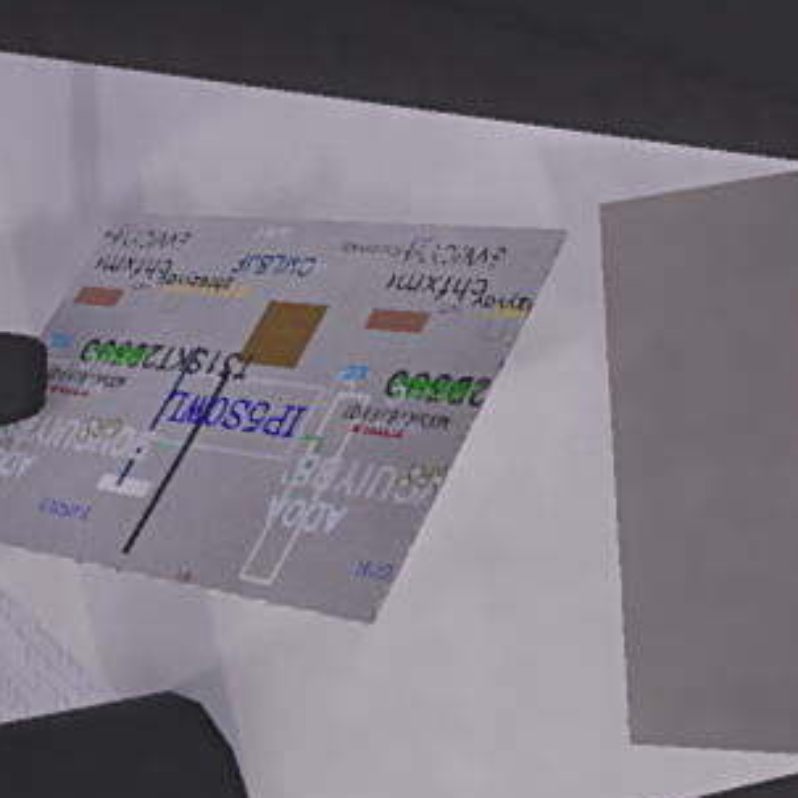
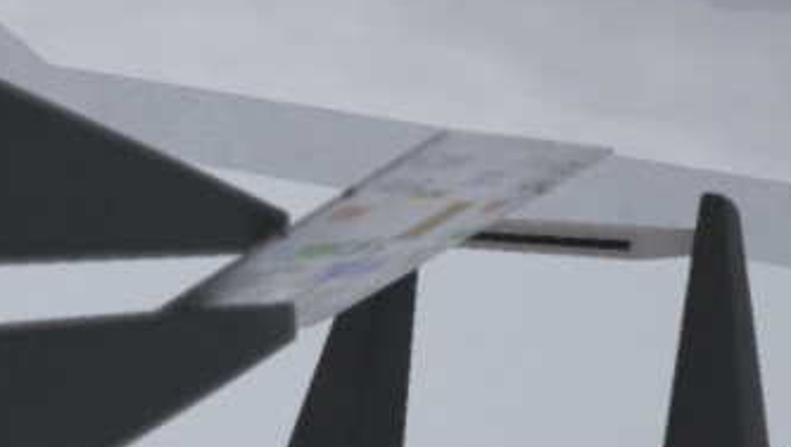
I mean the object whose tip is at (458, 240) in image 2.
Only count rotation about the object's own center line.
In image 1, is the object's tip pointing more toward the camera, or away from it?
Toward
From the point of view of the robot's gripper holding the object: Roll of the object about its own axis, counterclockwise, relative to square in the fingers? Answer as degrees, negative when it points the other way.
+26
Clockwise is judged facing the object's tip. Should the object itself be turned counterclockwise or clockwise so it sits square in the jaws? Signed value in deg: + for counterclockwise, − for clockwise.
+26
